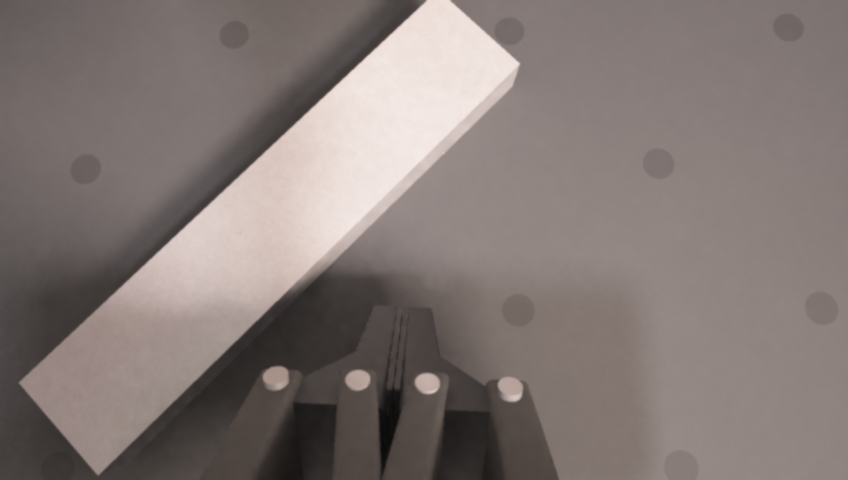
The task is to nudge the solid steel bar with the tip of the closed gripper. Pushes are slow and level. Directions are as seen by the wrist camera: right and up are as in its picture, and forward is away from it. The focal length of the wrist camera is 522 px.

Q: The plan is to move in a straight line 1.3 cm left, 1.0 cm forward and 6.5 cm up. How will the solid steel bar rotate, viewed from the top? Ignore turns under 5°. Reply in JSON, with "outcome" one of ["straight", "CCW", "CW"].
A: {"outcome": "CCW"}

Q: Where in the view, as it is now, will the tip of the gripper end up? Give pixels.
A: (354, 85)

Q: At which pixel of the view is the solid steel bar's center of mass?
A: (286, 221)
